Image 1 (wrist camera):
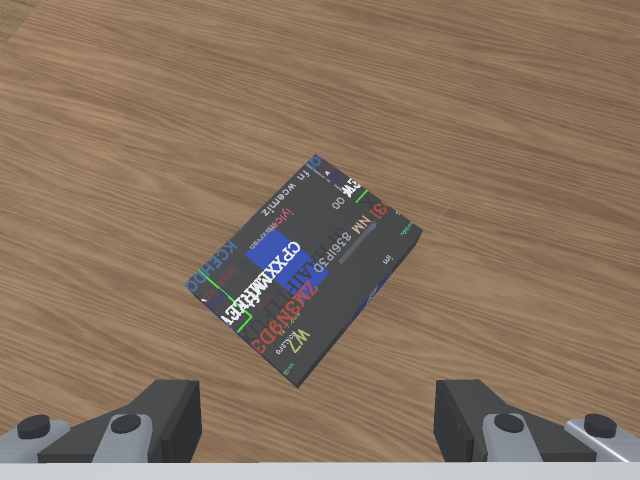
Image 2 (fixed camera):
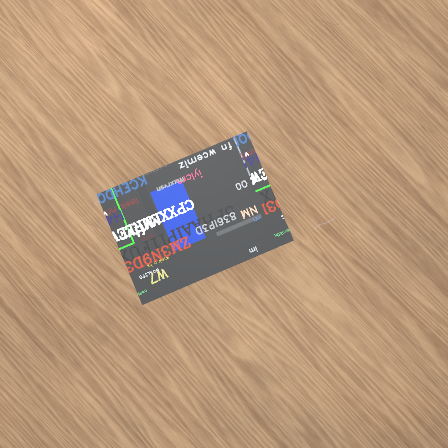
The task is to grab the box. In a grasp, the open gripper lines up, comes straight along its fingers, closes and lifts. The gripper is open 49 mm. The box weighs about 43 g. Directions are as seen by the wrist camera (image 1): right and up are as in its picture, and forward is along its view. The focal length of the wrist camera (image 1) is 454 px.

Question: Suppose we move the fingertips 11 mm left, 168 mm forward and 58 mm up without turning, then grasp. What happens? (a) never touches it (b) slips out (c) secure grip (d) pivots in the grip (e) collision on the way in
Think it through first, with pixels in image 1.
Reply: Open fingertips: (257, 200) and (342, 200)
Their height above the table: 8 mm
Way in: a finger hits the box at (360, 216).
Answer: e

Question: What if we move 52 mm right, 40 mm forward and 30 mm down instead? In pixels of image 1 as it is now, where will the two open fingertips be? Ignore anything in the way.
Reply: (412, 458) and (577, 458)

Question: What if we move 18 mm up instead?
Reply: (201, 322) and (434, 322)

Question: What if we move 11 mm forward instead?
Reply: (213, 389) and (422, 388)

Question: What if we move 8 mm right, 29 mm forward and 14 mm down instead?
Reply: (256, 418) and (435, 417)

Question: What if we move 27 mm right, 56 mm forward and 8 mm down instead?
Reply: (325, 369) and (472, 369)
